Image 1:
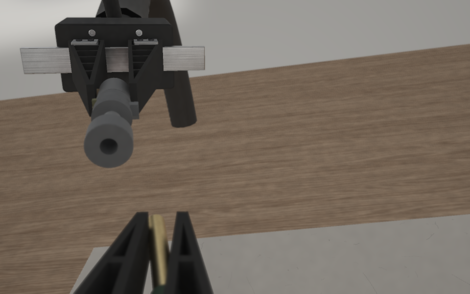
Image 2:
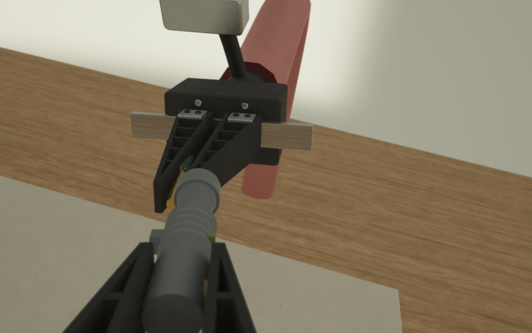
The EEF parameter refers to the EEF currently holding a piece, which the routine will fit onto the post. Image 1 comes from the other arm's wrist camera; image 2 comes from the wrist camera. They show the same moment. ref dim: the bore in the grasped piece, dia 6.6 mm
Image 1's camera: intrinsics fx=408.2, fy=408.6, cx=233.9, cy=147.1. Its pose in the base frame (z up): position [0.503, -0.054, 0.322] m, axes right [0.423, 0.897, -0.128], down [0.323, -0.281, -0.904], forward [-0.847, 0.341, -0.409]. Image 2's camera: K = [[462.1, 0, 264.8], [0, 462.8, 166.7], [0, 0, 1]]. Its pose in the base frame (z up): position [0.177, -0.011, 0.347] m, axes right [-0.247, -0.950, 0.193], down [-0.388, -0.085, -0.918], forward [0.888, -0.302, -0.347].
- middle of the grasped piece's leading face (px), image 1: [108, 146]
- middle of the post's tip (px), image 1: [155, 222]
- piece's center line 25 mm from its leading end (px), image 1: [111, 125]
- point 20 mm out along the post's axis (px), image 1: [152, 195]
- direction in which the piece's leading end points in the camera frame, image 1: [0.23, 0.37, -0.90]
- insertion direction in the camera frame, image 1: [0.24, 0.36, -0.90]
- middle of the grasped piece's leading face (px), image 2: [199, 188]
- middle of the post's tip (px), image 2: [172, 204]
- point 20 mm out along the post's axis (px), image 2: [167, 224]
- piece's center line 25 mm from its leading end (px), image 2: [193, 215]
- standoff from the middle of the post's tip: 24.5 mm
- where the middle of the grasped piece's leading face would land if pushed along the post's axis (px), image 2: [203, 166]
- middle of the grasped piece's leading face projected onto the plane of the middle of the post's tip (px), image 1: [106, 173]
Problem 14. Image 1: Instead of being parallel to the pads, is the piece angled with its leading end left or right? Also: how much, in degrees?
0°
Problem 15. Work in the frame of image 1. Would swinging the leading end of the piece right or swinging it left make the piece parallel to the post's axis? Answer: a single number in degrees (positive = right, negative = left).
0
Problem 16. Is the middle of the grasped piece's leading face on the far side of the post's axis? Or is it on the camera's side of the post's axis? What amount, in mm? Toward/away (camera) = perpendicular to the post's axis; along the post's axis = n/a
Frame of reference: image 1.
19.4 mm to the camera's side
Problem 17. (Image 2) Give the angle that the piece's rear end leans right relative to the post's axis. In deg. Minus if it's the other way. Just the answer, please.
-1
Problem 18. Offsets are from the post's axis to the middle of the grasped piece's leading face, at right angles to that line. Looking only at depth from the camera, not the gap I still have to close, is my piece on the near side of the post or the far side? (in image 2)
It's on the near side.
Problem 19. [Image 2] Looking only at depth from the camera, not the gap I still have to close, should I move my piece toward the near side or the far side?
Toward the far side.
